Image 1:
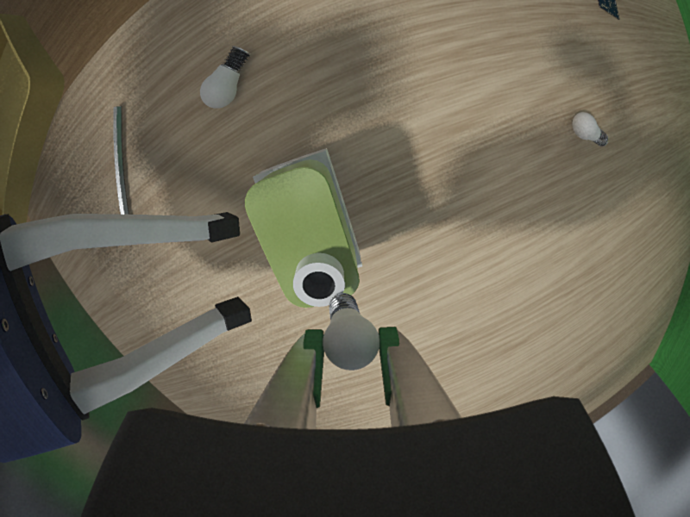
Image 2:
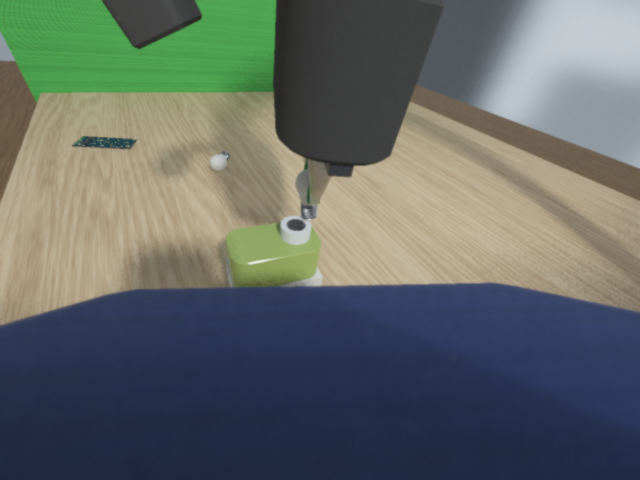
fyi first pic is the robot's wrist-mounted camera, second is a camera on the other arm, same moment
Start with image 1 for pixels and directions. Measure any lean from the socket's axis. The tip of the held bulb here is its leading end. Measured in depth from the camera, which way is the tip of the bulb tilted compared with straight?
Away from the camera
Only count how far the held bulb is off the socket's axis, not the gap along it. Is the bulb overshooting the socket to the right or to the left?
right
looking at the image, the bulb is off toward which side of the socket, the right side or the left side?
the right side
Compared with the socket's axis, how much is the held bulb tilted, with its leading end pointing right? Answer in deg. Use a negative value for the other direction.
-5
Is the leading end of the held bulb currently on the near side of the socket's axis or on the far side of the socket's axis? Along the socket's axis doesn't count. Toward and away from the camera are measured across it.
far side
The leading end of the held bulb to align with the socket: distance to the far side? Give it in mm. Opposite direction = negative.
-9
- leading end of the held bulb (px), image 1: (342, 304)
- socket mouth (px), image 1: (318, 285)
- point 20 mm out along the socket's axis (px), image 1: (316, 316)
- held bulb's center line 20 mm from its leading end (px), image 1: (349, 334)
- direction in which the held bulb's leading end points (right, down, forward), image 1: [-0.13, -0.39, 0.91]
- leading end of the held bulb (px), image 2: (308, 216)
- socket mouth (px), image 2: (296, 224)
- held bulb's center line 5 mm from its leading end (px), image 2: (308, 210)
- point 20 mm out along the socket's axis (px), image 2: (298, 200)
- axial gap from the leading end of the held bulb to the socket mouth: 1 mm
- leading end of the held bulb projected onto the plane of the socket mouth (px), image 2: (308, 217)
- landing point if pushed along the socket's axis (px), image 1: (342, 303)
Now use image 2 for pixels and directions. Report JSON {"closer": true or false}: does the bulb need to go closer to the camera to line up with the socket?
{"closer": true}
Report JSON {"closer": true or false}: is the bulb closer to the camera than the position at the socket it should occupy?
{"closer": false}
